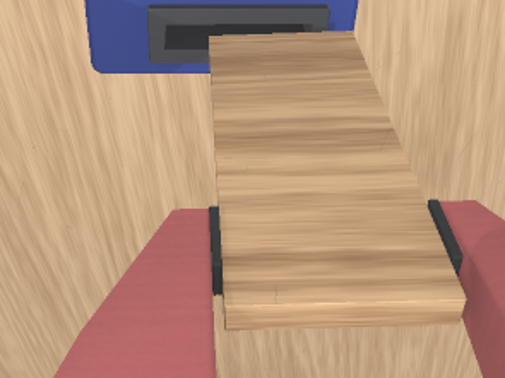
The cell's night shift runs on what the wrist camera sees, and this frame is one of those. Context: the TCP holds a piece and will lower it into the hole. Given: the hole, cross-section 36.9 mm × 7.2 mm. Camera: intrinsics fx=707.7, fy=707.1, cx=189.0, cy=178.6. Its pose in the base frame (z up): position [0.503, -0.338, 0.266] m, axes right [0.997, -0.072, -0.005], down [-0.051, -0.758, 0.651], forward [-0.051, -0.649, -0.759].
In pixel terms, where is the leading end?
(279,43)
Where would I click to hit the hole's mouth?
(237,37)
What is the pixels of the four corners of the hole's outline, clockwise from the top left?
(163,24), (312,24), (309,49), (164,49)
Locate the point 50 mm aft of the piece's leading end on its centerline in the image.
(307,161)
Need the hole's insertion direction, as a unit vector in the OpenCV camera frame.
[0.01, -0.65, 0.76]
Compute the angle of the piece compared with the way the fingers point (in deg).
0 degrees
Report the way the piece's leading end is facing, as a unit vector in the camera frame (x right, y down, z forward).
[0.00, -0.61, 0.80]
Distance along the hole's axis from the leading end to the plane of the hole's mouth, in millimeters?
2.9 mm
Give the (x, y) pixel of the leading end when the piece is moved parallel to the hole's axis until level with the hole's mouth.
(278,37)
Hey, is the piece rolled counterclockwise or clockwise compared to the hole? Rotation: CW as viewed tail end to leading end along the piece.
Counterclockwise
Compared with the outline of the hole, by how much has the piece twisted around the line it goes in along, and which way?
Anticlockwise, 2°.
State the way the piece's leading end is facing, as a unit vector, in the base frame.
[-0.01, -0.06, -1.00]
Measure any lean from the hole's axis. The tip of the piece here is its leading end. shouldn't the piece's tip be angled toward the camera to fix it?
yes
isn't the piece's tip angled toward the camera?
no
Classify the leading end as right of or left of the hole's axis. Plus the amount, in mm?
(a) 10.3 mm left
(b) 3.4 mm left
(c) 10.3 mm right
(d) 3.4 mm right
c
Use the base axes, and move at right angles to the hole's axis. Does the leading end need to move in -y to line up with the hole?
No
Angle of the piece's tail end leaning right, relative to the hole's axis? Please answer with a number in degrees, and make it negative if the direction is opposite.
1
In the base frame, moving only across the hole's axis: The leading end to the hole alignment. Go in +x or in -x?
-x
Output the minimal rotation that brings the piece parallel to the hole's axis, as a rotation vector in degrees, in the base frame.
[3, -1, 0]
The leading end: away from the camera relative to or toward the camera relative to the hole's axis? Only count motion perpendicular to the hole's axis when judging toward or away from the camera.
Away
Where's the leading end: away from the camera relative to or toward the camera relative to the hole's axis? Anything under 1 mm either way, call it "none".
Away
